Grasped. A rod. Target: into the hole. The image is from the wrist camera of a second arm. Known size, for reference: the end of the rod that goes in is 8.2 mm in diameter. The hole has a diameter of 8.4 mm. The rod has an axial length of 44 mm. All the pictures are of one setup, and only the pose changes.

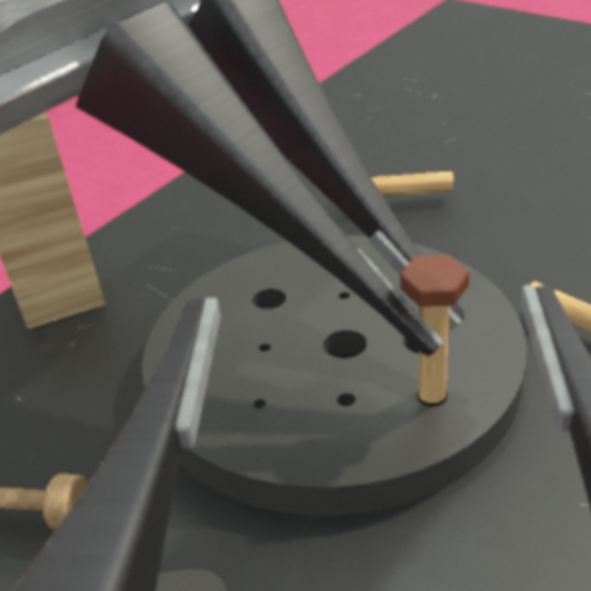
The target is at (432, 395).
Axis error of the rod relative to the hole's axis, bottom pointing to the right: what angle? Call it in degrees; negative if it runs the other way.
0
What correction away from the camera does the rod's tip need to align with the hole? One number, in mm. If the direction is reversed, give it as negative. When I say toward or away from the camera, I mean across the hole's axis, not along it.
0.0
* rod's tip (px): (432, 393)

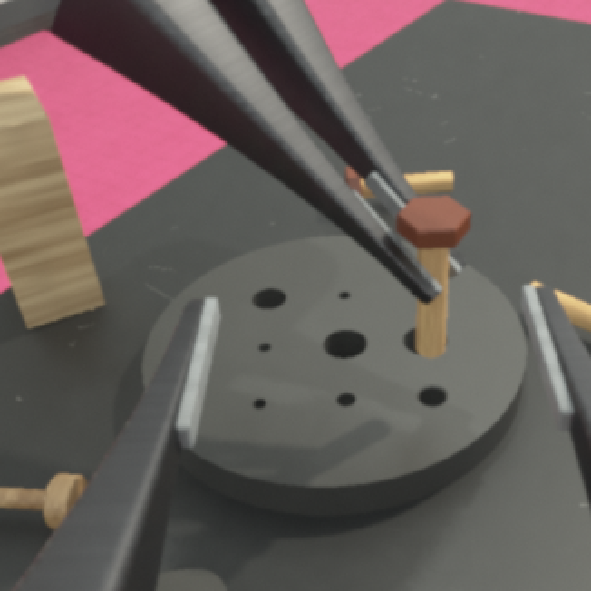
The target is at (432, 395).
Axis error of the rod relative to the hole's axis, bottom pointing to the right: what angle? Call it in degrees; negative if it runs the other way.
0
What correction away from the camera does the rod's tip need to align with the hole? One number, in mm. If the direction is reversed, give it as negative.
1.5
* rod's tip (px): (430, 348)

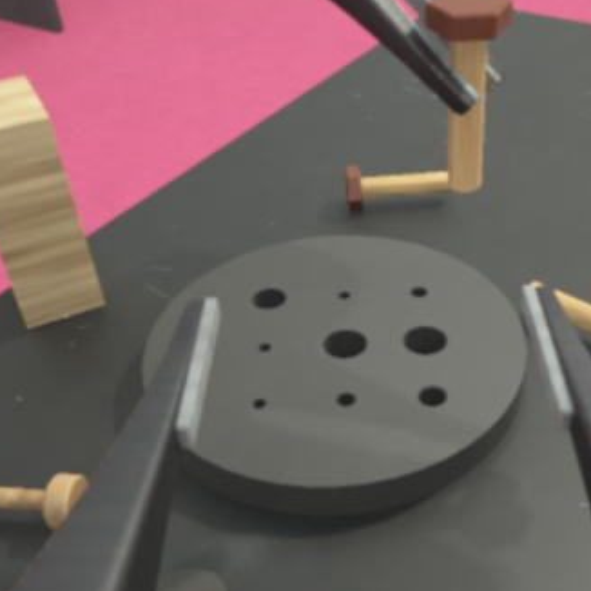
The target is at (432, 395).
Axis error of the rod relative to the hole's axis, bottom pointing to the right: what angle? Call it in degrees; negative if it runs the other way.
1
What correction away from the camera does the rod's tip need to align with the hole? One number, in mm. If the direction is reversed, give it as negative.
-3.6
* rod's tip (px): (464, 183)

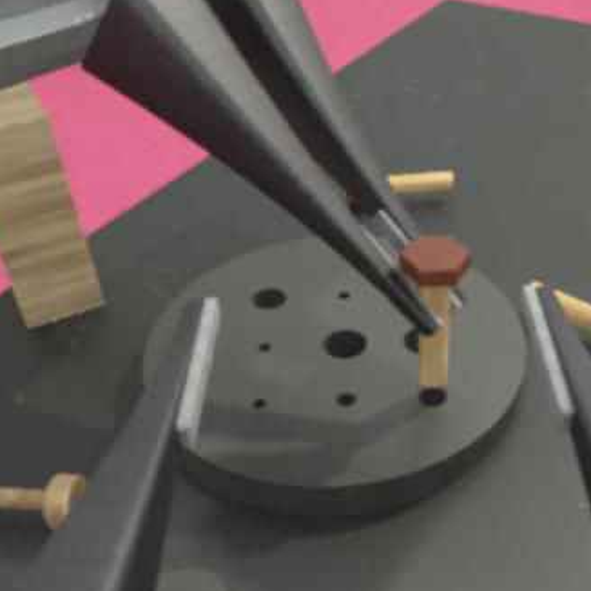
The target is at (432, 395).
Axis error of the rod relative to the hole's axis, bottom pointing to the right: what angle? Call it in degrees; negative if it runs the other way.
0
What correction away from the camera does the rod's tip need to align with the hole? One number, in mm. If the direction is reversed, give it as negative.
0.0
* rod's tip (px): (432, 377)

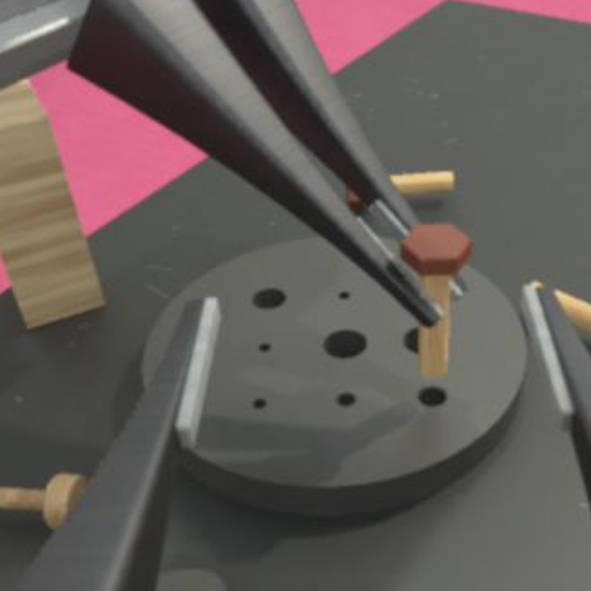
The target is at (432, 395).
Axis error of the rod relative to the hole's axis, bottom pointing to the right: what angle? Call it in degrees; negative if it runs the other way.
0
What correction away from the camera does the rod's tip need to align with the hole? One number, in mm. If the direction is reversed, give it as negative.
0.0
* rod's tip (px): (432, 368)

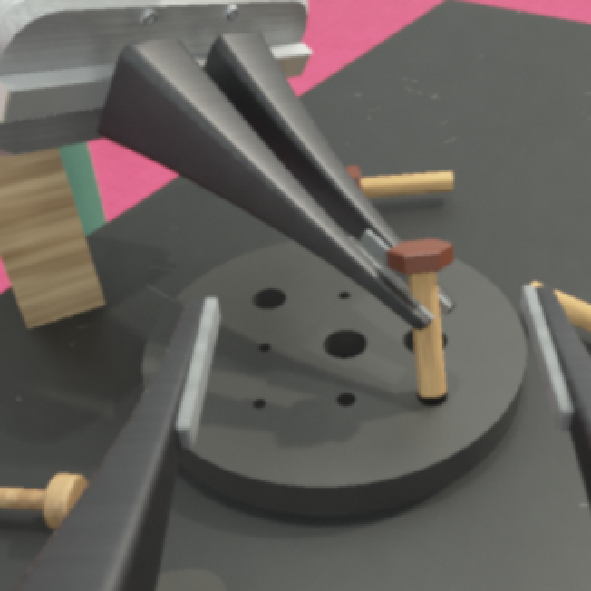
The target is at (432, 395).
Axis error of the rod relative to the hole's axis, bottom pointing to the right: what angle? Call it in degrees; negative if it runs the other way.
6
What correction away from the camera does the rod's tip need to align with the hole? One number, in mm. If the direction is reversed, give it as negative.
0.0
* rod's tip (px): (432, 391)

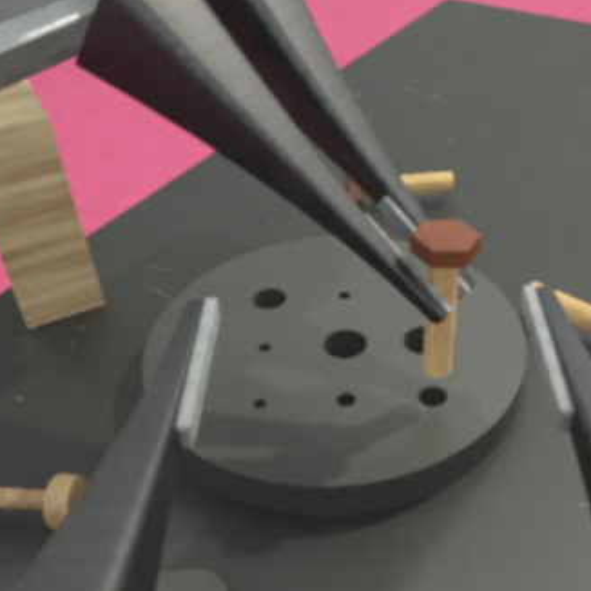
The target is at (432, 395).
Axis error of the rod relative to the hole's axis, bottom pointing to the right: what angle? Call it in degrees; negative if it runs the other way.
-2
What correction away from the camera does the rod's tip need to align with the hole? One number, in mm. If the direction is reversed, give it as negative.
0.6
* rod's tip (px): (436, 369)

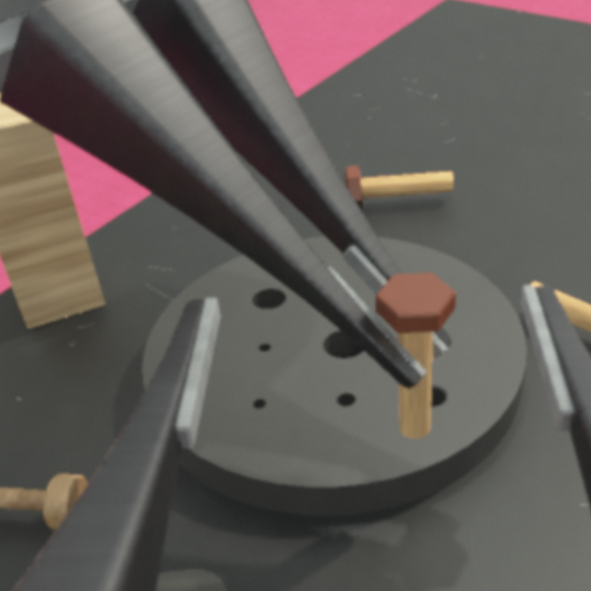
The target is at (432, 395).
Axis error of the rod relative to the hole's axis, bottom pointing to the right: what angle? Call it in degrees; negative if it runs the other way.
0
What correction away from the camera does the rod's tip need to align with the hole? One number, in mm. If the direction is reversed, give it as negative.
27.2
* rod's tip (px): (414, 427)
